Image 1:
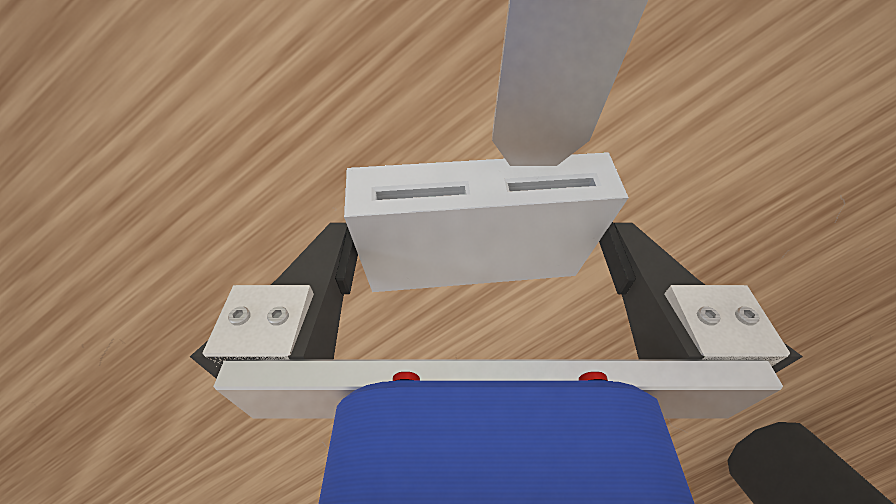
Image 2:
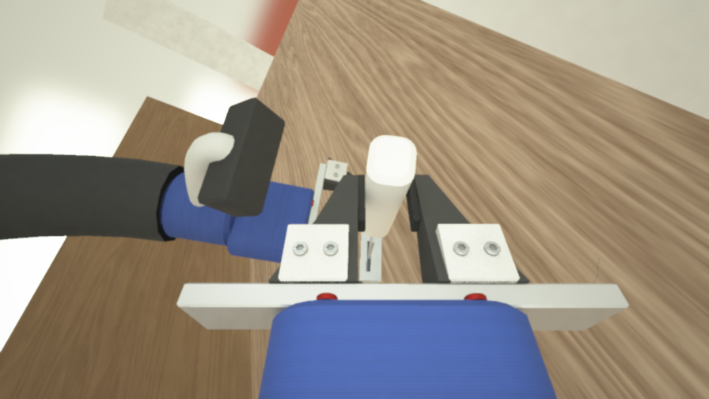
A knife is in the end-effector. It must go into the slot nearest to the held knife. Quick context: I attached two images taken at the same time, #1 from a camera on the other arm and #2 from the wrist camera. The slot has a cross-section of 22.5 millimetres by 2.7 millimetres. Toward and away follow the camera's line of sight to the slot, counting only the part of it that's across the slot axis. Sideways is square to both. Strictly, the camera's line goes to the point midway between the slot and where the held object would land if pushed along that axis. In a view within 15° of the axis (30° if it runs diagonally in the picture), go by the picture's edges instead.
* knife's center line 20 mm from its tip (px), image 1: (553, 89)

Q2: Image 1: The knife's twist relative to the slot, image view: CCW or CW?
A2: CW
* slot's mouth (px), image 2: (369, 255)

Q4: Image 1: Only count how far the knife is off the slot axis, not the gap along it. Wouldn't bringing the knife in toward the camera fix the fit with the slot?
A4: No

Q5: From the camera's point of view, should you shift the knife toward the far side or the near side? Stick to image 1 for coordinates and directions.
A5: The far side
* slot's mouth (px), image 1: (552, 182)
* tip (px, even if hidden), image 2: (369, 245)
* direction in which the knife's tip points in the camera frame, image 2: [0.00, 0.34, 0.94]
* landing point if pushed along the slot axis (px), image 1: (527, 183)
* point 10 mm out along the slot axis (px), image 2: (369, 253)
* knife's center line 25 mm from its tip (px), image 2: (371, 238)
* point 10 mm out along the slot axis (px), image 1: (563, 153)
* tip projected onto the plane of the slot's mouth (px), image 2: (369, 247)

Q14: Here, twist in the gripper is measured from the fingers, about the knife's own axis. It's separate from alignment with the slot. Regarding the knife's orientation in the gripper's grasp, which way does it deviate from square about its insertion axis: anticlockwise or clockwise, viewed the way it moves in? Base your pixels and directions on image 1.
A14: Clockwise

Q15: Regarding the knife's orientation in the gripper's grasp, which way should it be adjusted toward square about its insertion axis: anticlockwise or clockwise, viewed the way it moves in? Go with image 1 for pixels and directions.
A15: Anticlockwise
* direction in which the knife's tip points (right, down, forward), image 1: [0.00, 0.52, 0.85]
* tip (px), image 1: (533, 164)

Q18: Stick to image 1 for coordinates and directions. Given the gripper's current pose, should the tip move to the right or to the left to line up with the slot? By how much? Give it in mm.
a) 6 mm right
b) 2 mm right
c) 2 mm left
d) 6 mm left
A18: a

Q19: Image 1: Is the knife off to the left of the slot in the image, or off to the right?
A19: It's off to the left.
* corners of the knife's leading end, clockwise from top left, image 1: (509, 163), (556, 163), (557, 165), (510, 165)
